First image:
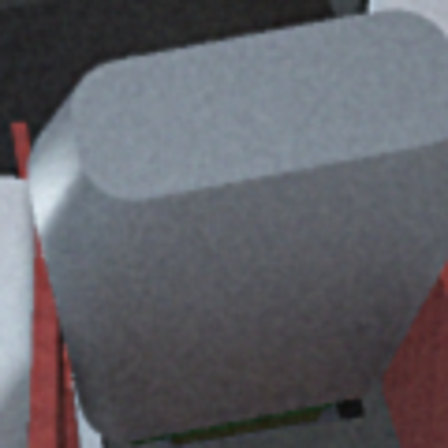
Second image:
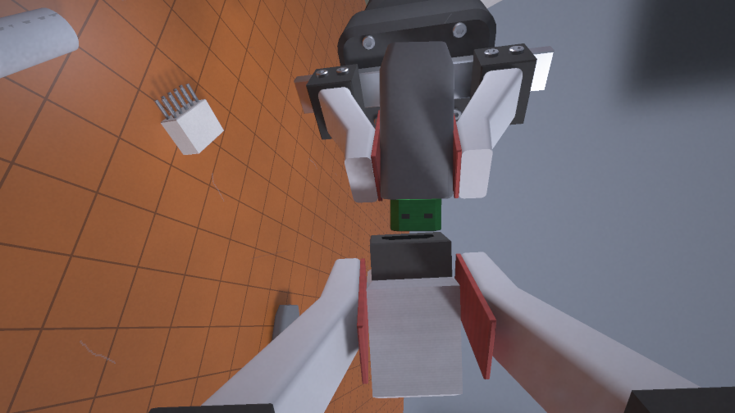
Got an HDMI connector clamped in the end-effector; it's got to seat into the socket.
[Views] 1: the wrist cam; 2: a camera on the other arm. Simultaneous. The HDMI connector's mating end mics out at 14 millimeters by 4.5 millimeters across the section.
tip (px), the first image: (223, 394)
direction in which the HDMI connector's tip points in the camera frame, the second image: [0.01, 0.99, 0.10]
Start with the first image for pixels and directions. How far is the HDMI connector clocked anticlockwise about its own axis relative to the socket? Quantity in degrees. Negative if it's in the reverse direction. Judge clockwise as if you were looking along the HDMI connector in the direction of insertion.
0
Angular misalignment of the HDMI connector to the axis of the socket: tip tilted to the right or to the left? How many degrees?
right, 2°
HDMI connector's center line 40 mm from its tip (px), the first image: (255, 185)
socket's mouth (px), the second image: (407, 237)
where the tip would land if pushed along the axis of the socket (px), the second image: (416, 236)
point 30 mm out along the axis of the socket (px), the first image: (309, 259)
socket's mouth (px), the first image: (253, 396)
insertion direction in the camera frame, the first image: [0.04, 0.52, 0.85]
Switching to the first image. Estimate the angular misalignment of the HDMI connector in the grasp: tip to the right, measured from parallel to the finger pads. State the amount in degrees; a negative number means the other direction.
2
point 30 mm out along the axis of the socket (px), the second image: (403, 128)
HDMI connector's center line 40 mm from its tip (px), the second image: (416, 82)
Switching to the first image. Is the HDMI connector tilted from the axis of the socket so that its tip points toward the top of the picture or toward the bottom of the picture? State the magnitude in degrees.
0°
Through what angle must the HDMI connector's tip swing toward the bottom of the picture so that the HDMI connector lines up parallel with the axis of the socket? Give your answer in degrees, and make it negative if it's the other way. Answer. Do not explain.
0
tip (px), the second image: (415, 230)
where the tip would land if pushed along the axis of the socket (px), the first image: (221, 400)
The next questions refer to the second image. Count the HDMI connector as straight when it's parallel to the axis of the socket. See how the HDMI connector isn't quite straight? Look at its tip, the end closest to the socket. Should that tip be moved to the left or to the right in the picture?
Right
